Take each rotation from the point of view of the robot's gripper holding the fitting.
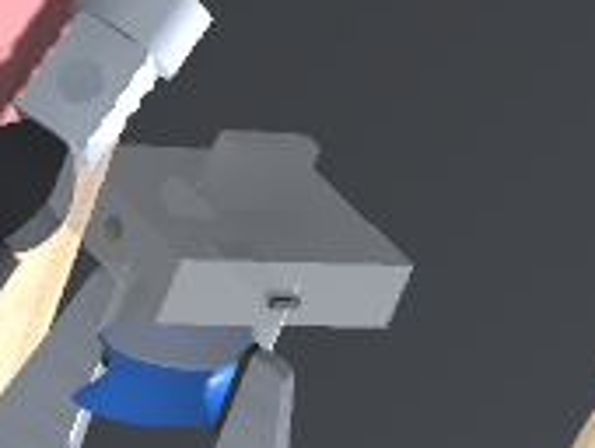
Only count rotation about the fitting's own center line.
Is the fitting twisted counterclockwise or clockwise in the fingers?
Counterclockwise
